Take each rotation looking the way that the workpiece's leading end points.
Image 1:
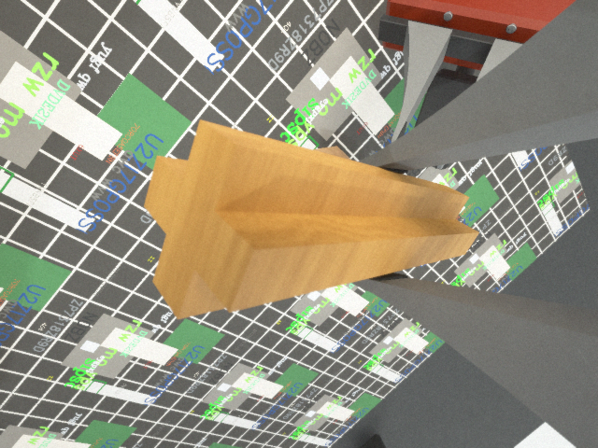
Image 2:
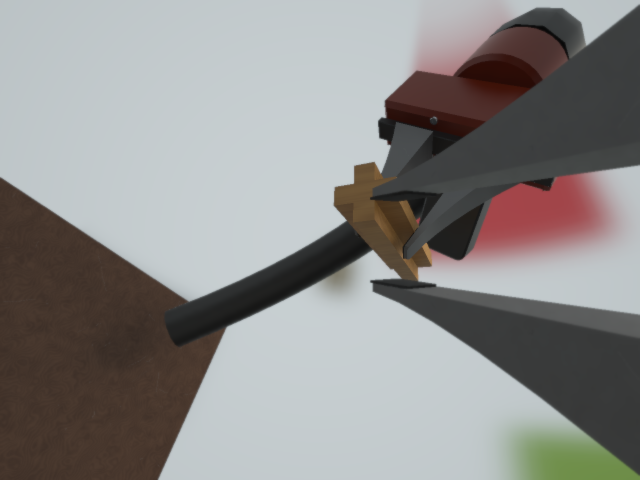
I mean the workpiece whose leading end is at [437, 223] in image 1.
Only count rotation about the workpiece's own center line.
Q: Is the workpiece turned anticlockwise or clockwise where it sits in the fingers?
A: clockwise

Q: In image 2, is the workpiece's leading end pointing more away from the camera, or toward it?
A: toward
